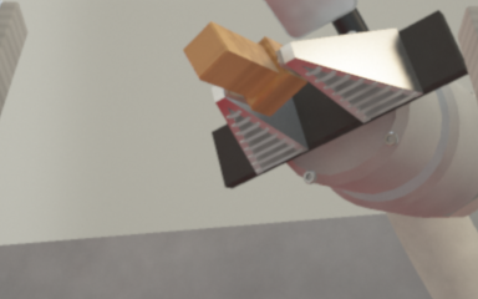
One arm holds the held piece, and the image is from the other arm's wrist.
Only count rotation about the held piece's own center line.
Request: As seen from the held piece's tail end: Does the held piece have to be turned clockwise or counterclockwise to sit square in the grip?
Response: counterclockwise
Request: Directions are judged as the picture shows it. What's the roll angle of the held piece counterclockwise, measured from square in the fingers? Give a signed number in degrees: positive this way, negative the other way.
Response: 15.5
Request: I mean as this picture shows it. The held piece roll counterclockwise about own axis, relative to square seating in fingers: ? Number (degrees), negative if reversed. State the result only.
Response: 15.5
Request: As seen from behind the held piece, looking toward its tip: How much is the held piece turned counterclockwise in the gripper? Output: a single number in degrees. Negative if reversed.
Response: -15.5
